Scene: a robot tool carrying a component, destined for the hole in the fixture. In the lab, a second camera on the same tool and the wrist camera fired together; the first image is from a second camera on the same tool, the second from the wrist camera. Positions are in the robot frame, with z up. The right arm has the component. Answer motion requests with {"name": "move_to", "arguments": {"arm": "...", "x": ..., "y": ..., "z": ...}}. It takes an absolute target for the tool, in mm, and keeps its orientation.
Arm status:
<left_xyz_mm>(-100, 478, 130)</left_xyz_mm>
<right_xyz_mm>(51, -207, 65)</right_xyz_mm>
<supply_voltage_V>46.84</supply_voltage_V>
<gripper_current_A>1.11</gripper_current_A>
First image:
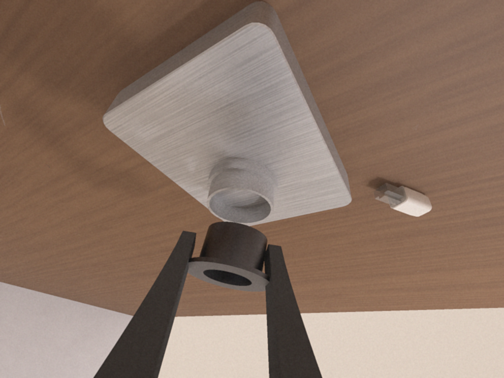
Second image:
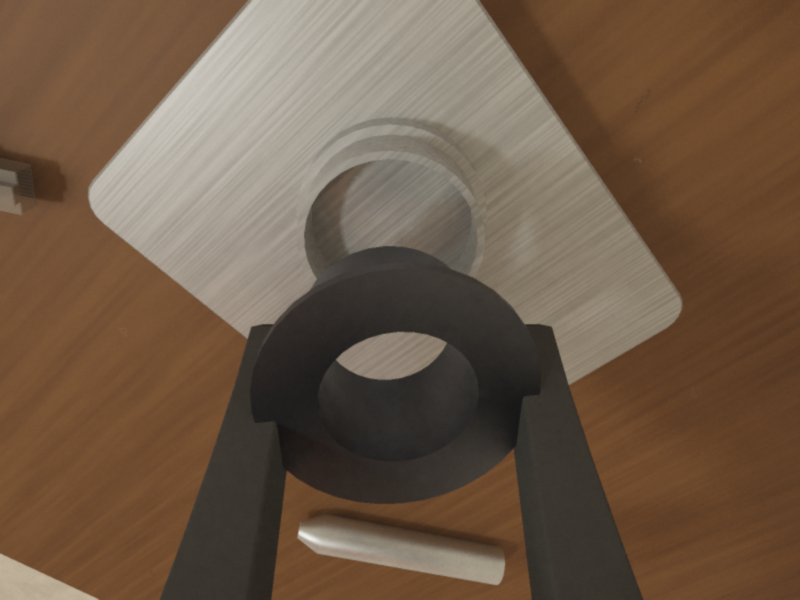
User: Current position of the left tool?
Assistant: (-100, 478, 130)
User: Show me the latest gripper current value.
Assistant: 1.11 A
